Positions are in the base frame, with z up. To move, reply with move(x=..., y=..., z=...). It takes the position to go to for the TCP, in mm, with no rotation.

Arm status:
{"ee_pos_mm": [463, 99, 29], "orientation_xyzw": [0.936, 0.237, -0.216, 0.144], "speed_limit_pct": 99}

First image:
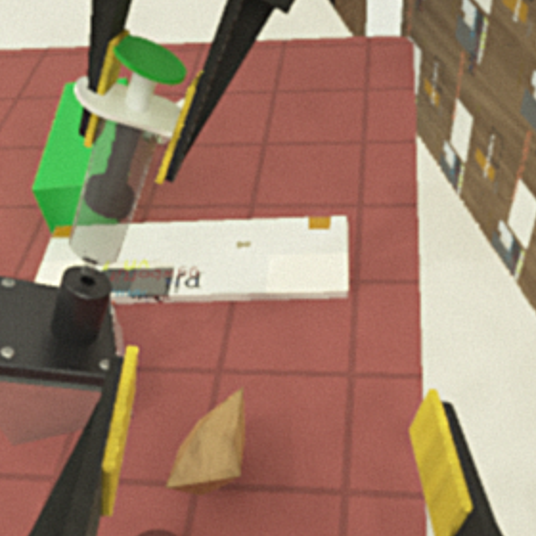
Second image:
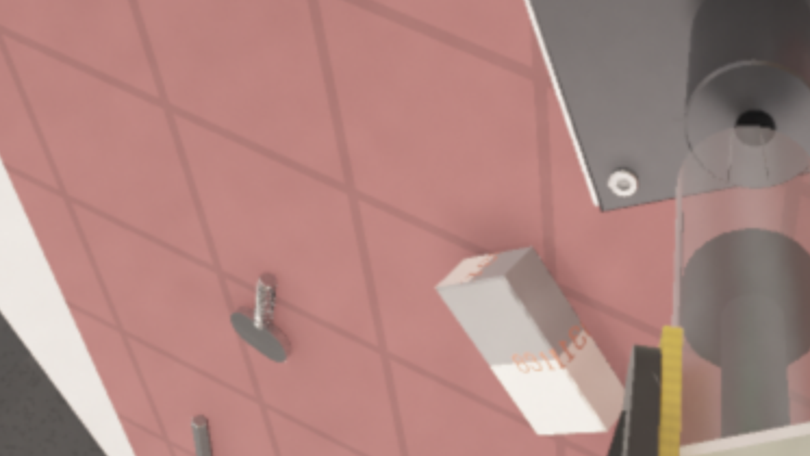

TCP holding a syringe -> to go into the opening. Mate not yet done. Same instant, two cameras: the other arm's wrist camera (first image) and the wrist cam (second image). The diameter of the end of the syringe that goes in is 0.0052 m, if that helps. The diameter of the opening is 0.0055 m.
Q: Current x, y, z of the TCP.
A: [463, 99, 29]
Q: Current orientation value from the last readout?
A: [0.936, 0.237, -0.216, 0.144]
